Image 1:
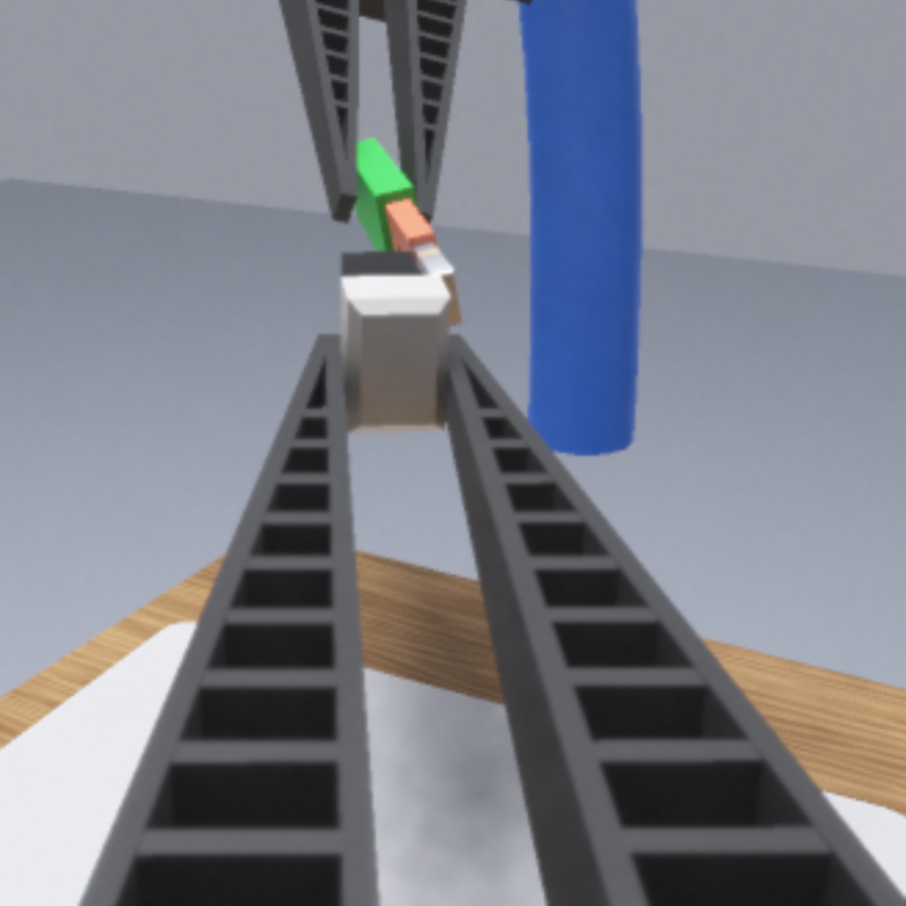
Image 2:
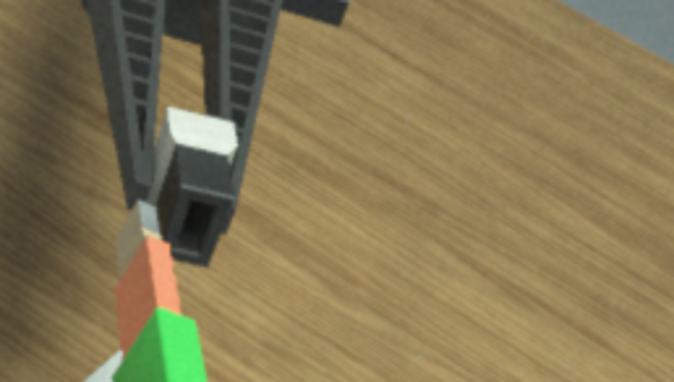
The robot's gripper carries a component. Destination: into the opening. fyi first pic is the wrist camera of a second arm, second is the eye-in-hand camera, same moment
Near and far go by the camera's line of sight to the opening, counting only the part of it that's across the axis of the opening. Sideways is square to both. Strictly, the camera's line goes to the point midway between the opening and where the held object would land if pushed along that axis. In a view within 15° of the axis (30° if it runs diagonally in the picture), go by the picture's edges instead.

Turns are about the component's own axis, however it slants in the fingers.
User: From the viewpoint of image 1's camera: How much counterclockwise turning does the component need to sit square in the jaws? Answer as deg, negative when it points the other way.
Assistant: -27.3
